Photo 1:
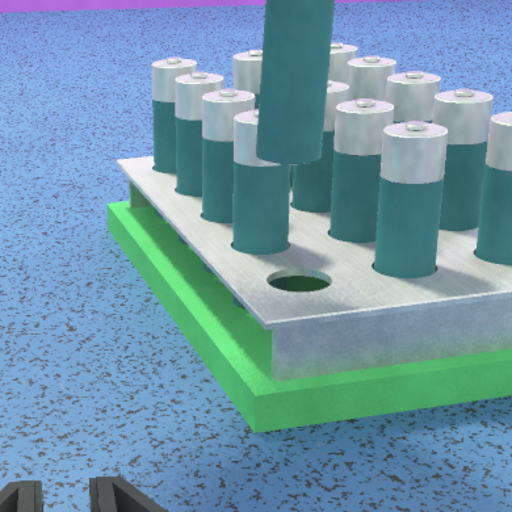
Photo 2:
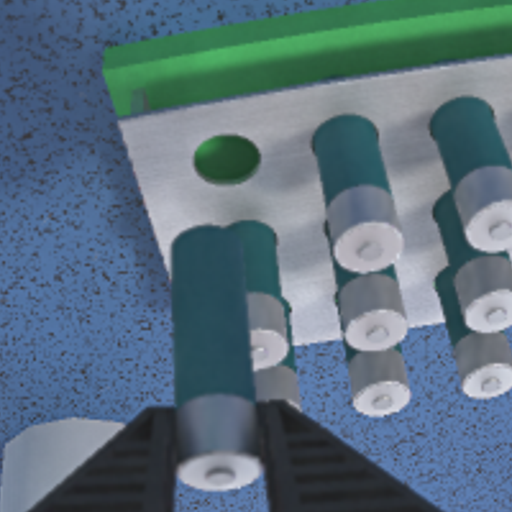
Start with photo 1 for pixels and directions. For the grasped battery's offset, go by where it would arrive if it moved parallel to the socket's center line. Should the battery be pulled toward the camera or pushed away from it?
pushed

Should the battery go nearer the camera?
No

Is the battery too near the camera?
Yes

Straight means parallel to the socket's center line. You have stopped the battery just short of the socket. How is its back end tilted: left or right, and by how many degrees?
Right, 2.7°

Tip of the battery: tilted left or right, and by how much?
Left by 2.7°

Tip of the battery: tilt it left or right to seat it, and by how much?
Right by 2.7°

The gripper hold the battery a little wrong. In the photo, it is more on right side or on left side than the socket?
Left side
